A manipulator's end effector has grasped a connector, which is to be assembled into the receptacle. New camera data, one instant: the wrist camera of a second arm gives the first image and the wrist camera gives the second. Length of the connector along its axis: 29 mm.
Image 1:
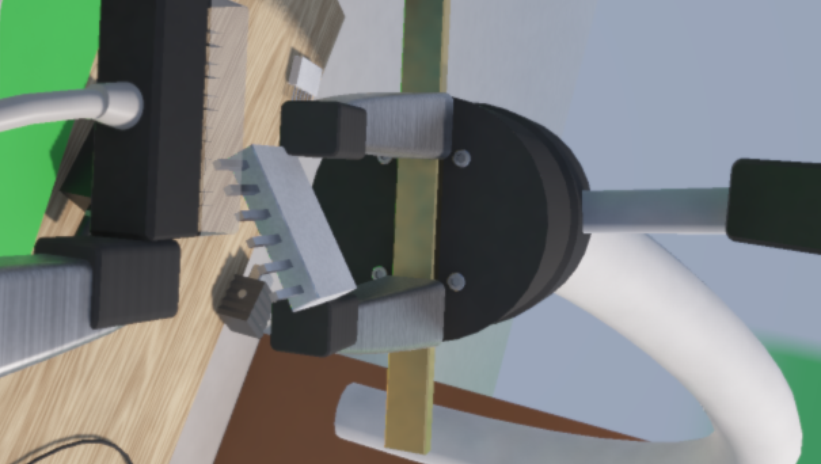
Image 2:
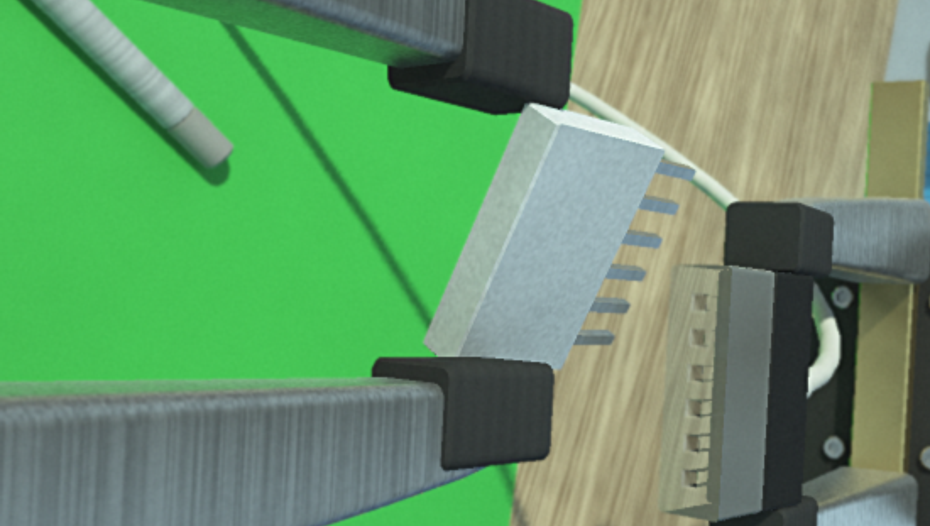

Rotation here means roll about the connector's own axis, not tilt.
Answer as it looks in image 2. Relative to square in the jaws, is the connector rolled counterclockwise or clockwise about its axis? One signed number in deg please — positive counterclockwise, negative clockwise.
-29
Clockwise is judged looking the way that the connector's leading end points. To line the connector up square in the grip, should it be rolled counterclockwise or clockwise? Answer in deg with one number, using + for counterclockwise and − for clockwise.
+29
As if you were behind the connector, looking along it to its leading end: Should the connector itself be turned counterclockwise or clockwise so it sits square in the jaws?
Counterclockwise
